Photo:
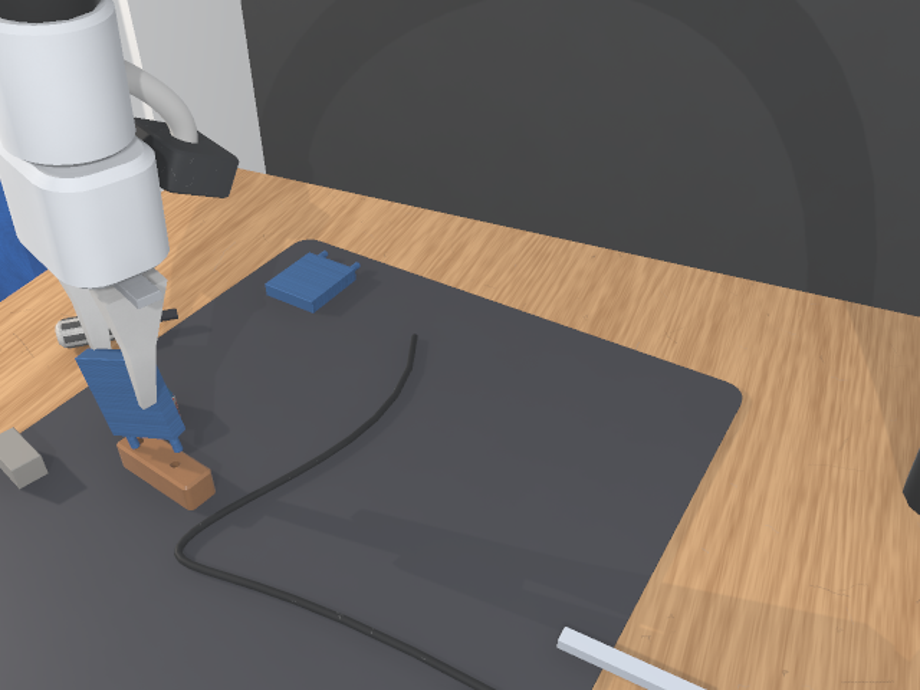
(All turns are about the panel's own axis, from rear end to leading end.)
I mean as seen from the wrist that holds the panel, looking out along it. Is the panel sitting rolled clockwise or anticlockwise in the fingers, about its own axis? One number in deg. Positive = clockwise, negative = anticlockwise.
-25
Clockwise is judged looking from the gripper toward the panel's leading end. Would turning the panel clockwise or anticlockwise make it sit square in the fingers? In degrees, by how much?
25° clockwise
